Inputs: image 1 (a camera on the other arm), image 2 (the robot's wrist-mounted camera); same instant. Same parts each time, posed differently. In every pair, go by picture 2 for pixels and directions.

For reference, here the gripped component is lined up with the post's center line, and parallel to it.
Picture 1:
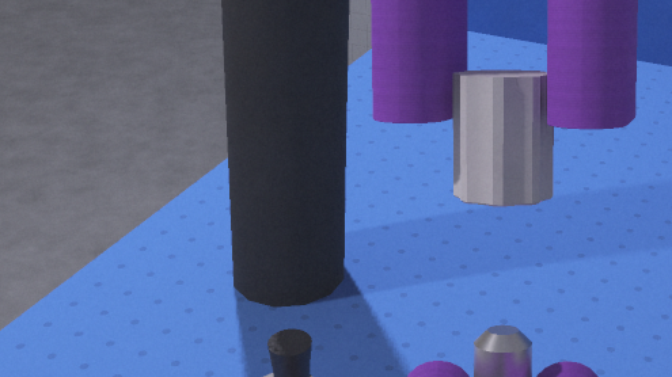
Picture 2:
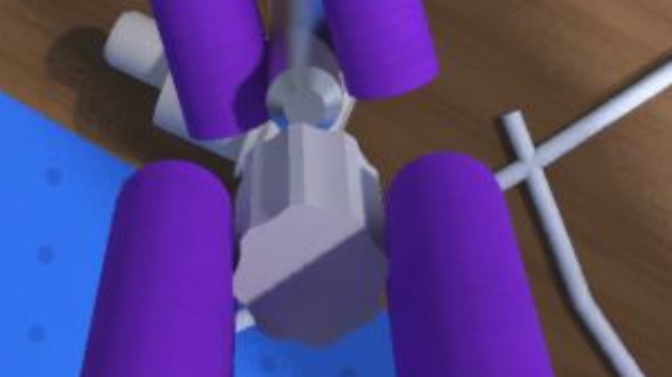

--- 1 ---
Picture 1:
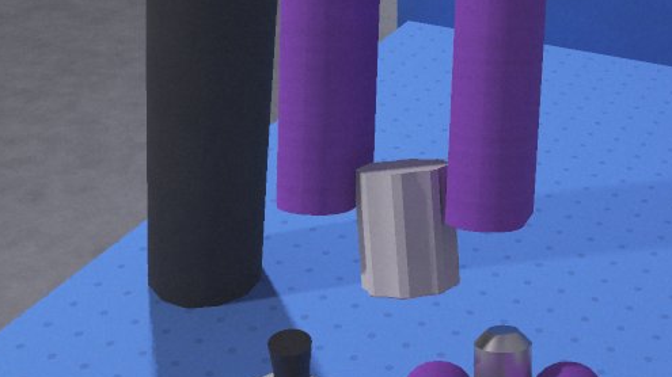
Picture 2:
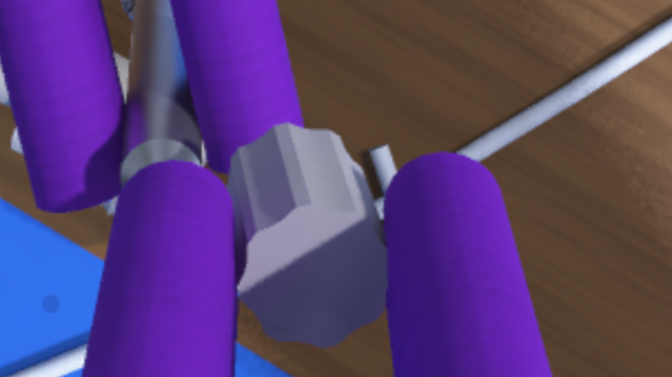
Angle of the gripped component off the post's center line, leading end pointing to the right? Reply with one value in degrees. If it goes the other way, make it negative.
-4

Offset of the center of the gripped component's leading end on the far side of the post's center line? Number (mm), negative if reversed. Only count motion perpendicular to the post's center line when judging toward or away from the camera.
-1.9

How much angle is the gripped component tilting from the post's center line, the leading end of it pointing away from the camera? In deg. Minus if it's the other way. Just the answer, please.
0

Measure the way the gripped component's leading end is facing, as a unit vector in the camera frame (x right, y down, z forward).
[-0.10, -0.23, 0.97]

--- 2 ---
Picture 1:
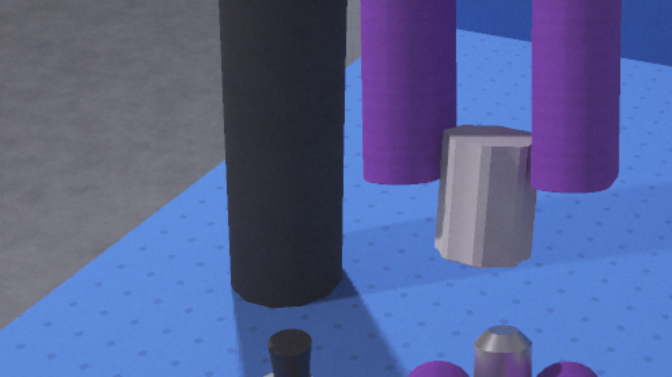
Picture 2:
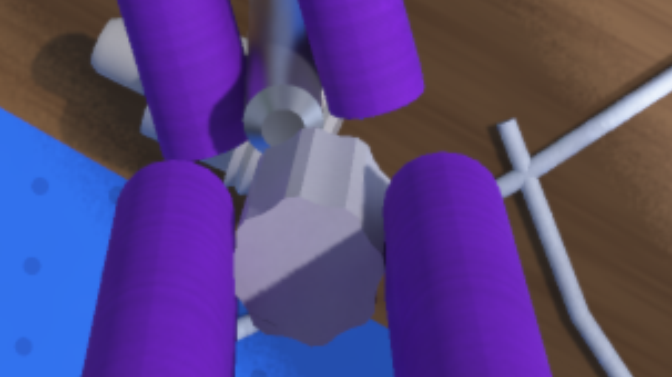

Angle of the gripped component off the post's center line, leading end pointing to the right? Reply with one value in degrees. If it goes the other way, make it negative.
6

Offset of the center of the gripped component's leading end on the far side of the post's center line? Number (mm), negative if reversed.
2.3

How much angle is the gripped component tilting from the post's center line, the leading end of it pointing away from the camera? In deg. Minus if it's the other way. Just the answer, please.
3

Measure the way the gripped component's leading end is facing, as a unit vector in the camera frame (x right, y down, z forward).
[0.12, -0.17, 0.98]

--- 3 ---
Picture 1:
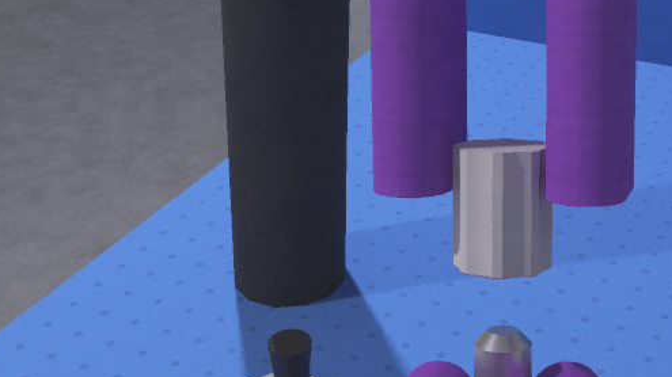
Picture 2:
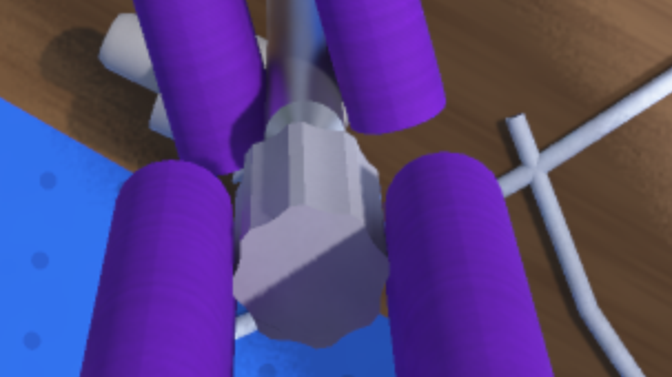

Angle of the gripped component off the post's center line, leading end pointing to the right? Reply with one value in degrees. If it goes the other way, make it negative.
0

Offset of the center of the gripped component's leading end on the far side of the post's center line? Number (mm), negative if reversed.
0.0

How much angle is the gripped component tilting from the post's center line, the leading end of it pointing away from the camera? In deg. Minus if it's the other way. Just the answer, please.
0

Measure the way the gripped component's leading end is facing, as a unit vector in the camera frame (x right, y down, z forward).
[0.02, -0.24, 0.97]

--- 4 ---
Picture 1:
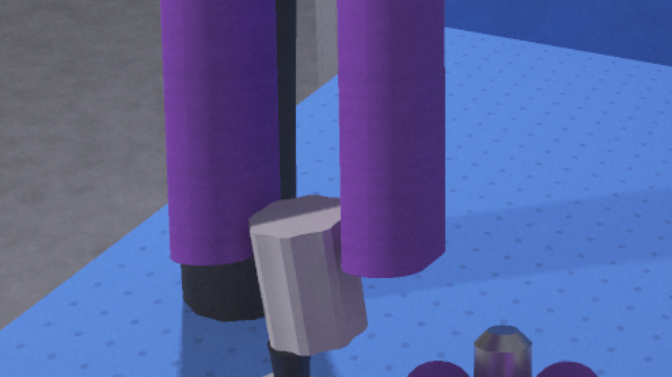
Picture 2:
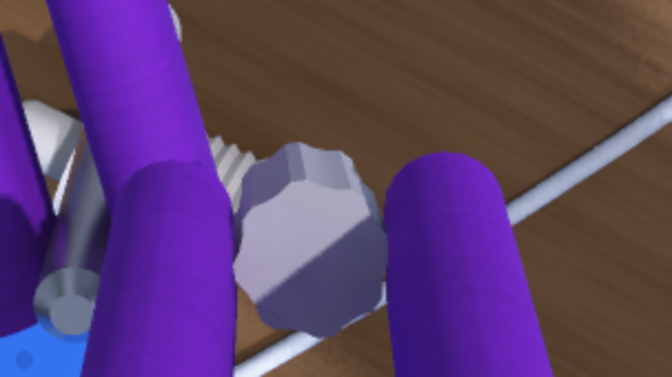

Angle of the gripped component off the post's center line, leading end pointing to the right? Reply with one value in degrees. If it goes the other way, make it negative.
0

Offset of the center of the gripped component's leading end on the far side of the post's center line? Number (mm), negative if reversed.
-15.2

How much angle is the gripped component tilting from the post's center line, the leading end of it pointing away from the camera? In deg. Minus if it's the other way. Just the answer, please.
13

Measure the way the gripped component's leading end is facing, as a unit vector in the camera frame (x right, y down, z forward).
[-0.01, 0.01, 1.00]
